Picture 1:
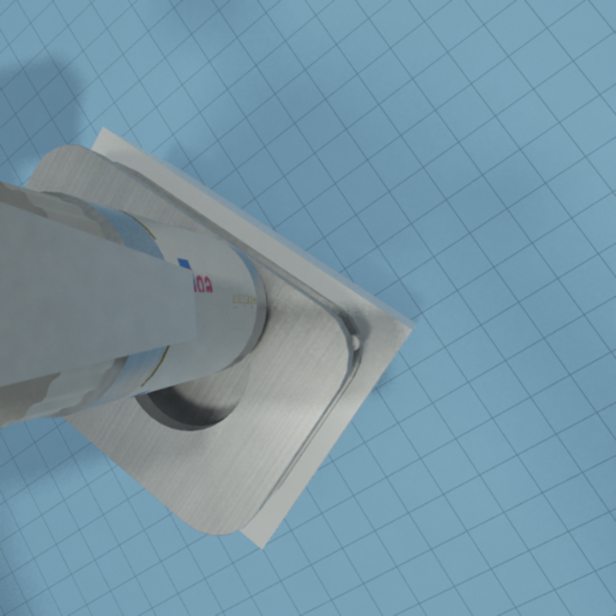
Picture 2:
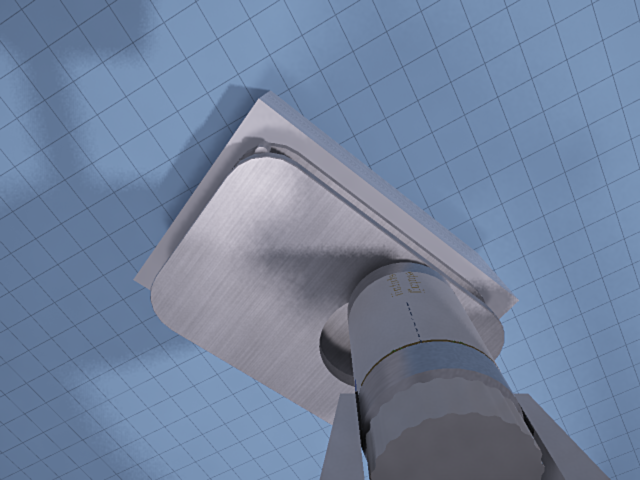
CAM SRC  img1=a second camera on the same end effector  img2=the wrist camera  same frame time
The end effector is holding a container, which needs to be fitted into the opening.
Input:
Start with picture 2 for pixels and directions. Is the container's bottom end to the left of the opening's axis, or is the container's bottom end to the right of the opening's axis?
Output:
right

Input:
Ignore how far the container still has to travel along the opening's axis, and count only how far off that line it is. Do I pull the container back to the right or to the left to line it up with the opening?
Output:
left
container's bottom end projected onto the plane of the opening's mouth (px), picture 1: [208, 305]
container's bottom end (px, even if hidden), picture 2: [400, 309]

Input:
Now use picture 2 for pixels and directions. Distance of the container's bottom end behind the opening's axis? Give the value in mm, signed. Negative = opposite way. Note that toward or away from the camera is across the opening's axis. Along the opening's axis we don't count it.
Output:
-14

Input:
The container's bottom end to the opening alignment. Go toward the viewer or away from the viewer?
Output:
away
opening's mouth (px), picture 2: [374, 344]
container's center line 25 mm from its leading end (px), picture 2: [412, 345]
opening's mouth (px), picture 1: [185, 361]
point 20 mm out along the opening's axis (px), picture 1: [150, 368]
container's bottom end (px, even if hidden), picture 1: [206, 305]
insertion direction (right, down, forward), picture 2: [-0.02, -0.37, 0.93]
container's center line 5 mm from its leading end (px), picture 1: [198, 305]

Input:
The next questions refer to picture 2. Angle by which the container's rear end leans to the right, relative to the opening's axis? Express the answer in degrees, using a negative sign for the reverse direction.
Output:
-1
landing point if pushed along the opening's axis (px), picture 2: [400, 307]
